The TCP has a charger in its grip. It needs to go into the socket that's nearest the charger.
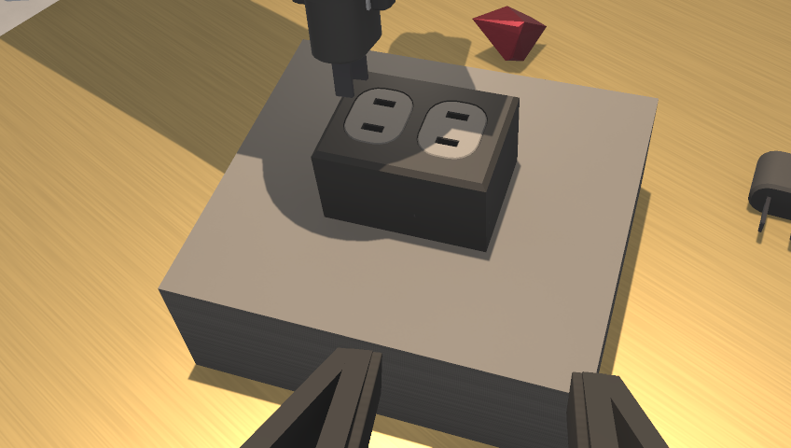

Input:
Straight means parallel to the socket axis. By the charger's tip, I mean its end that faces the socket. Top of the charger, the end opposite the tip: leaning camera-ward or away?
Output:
Away

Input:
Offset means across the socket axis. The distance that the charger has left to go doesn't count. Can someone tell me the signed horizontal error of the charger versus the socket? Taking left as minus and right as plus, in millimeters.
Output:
-7.7 mm

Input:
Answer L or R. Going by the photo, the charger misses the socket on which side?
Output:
L

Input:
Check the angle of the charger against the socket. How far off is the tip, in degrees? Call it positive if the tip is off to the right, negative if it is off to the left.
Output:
-2°

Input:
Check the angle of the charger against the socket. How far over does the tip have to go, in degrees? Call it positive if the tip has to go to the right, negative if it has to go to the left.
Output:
+2°
